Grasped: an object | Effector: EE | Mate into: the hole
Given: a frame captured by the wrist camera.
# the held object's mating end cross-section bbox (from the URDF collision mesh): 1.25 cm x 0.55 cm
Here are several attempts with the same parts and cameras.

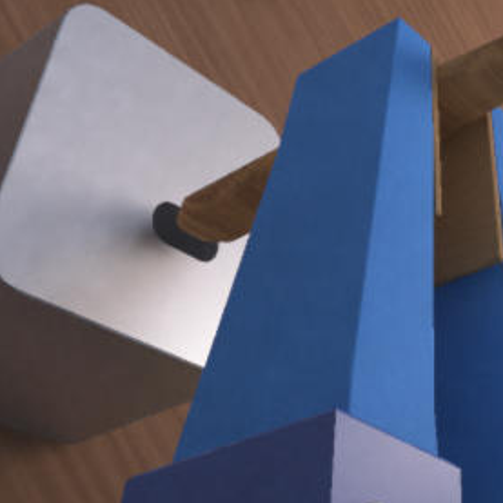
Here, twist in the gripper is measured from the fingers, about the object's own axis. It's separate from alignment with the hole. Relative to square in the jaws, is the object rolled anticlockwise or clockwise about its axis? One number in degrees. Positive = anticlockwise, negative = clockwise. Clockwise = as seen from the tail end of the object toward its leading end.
1.6
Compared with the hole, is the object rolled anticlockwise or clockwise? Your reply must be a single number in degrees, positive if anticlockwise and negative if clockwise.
0.0
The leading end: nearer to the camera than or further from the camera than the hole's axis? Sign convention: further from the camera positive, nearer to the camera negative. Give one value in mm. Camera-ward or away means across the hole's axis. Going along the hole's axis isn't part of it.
0
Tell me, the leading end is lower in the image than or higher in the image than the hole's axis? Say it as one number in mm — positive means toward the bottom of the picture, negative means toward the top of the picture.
0
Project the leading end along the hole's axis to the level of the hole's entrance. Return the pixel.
[186, 231]

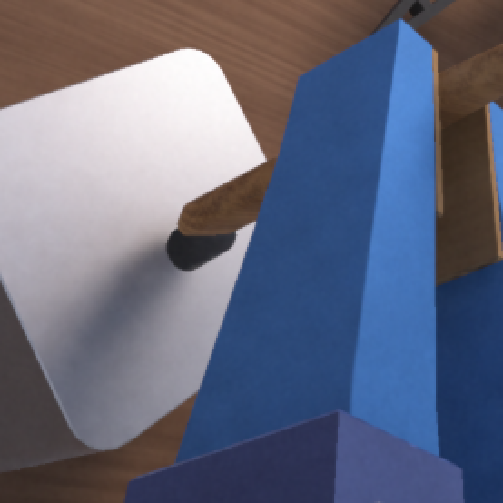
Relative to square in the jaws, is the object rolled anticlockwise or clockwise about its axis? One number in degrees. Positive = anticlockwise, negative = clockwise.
25.5
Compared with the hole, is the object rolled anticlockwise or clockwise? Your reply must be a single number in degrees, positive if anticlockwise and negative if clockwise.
-22.1
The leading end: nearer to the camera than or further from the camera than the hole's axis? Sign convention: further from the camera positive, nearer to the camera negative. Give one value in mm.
-3
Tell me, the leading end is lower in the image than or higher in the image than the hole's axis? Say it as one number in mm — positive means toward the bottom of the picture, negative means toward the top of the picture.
-3
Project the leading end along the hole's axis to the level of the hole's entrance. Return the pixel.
[183, 231]

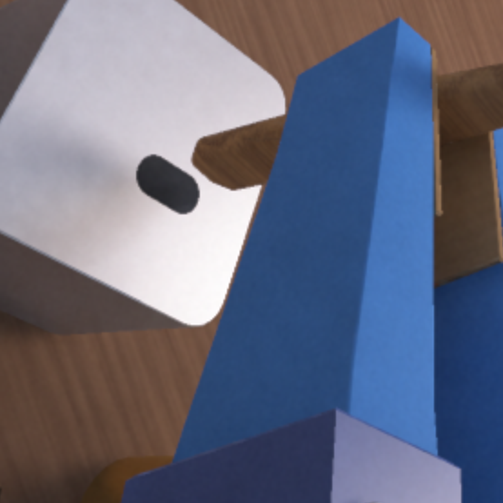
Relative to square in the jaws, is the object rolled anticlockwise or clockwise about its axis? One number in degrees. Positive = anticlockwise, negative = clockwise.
-9.2
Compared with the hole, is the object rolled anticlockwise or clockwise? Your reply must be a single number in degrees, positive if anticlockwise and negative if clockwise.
-9.0
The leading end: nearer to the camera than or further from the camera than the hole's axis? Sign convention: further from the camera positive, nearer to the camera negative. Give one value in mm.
1
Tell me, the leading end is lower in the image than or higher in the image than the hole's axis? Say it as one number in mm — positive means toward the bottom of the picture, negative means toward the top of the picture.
-2
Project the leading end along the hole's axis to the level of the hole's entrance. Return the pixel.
[172, 174]

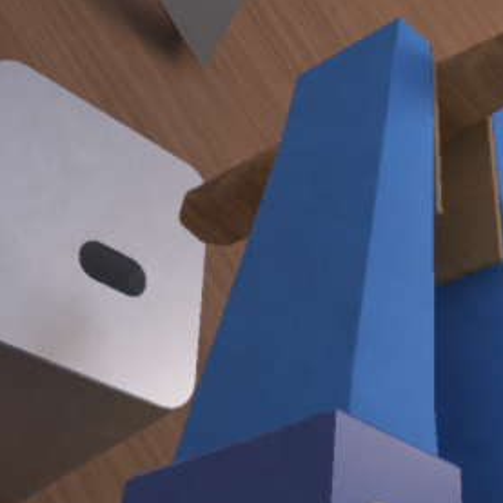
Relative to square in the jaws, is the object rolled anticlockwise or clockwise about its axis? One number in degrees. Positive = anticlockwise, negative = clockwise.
-13.4
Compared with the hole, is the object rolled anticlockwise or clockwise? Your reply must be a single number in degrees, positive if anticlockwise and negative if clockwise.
-13.4
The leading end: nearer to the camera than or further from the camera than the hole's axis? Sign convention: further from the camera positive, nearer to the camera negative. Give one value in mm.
0
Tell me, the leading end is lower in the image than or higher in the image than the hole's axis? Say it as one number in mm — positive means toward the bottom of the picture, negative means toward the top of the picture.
2
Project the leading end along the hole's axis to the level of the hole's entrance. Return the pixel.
[120, 276]

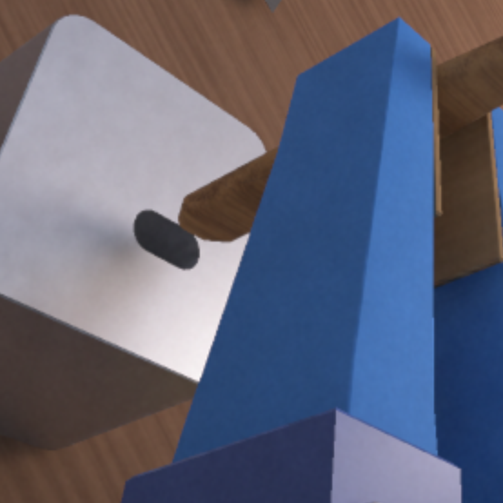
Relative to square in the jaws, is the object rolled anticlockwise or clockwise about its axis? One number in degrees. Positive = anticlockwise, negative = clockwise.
0.0
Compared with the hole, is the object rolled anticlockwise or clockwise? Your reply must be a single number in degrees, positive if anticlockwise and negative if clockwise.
0.0
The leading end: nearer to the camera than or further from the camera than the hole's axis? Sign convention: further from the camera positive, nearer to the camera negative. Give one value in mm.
0
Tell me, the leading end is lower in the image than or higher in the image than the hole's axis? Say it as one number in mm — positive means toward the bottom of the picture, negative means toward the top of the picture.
0
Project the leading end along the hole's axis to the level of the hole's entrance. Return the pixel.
[167, 239]
